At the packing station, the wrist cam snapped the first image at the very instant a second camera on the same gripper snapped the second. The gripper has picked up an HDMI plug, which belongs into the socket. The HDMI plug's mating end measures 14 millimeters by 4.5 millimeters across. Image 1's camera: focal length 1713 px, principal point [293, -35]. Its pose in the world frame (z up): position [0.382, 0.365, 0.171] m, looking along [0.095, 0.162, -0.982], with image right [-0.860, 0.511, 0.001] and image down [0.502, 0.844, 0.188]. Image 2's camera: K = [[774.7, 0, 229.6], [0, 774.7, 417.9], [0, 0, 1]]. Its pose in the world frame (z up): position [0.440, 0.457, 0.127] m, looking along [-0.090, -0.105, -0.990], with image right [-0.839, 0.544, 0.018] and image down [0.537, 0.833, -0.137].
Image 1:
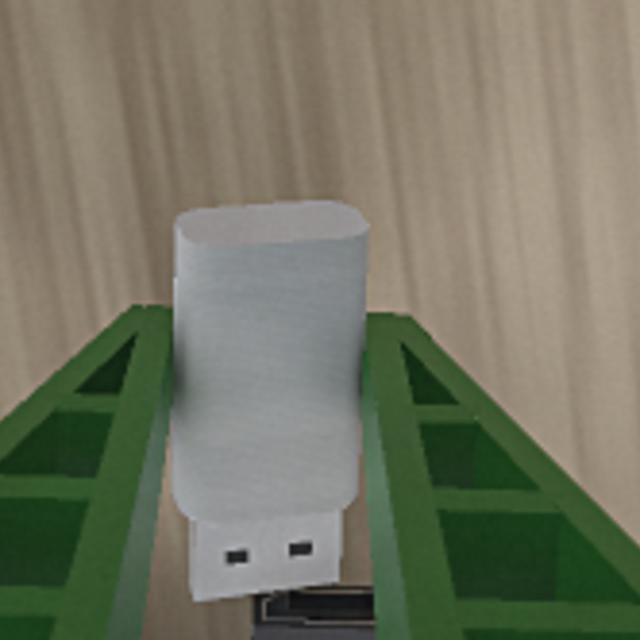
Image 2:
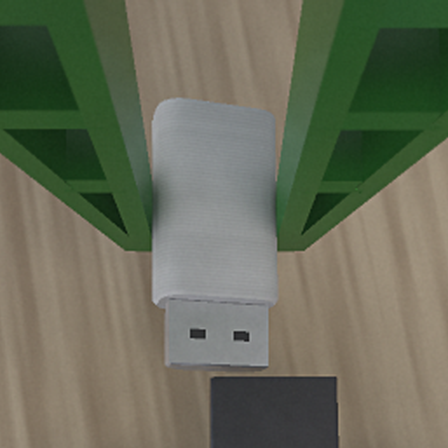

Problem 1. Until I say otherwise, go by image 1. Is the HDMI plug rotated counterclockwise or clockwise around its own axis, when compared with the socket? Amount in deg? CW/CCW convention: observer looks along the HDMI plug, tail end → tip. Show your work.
Across its tip, its midline runs from [189, 589] to [332, 571]
Matched to the socket, that would run from [187, 578] to [335, 582]
So it's rolled about 15° counterclockwise
=> Counterclockwise, 15°
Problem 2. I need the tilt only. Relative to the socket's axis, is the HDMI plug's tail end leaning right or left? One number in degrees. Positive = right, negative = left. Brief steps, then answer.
Tip at [261, 580]
30 mm back along its center line: [270, 285]
If it were straight, that would be at [271, 281]
The difference has a component of 0.2 px left
At about 10.94 px/mm, that's 0.2 / 10.94 = 0.0 mm
Its tail end leans asin(0.0 / 30) = 0° that way
=> 0
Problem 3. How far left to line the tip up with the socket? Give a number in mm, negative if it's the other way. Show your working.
Tip at [261, 580], socket at [342, 606]
Gap along the axis ≈ 2.0 mm
Pushed straight in, it lands at [261, 599]
Its miss has a component of 81.3 px left
Scale that way ≈ 10.54 px/mm
Offset = 81.3 / 10.54 = 7.7 mm
=> -7.7
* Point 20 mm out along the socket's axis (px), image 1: [350, 409]
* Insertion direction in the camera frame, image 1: [-0.03, 0.98, 0.19]
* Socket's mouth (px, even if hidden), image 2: [271, 381]
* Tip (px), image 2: [215, 368]
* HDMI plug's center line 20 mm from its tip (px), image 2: [214, 228]
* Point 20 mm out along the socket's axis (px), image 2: [269, 241]
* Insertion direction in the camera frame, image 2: [0.01, 0.99, -0.14]
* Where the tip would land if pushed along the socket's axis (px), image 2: [215, 383]
